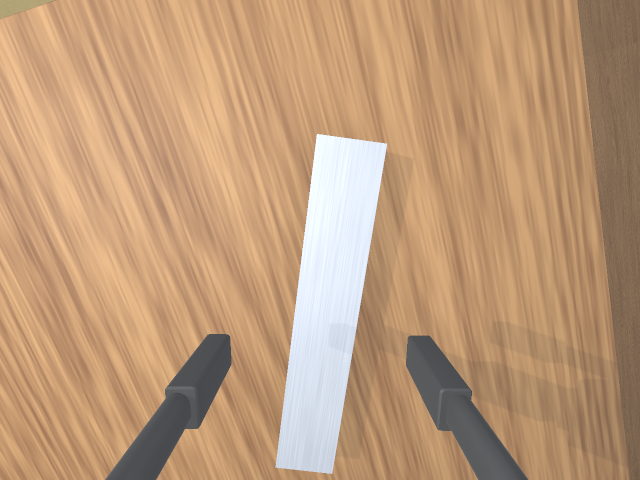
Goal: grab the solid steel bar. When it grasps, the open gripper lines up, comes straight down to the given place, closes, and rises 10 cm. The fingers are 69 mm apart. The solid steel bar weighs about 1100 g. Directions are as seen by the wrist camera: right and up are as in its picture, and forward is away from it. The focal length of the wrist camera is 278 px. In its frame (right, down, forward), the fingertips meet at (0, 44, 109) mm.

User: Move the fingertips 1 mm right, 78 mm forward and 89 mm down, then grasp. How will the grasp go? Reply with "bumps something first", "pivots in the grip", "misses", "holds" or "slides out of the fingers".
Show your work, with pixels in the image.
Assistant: Open fingertips: (270, 436) and (372, 437)
Their height above the table: 4 mm
Way in: clear.
The fingers overlap it by 15 mm from their tips.
Width at the pads: 36 mm
Once gripped, the pads press on it head-on.
Weight: about 1100 g
Center of mass: (325, 315), 90 mm horizontally from the middle of where it's gripped
That's more twist than the pads can resist.
Answer: pivots in the grip
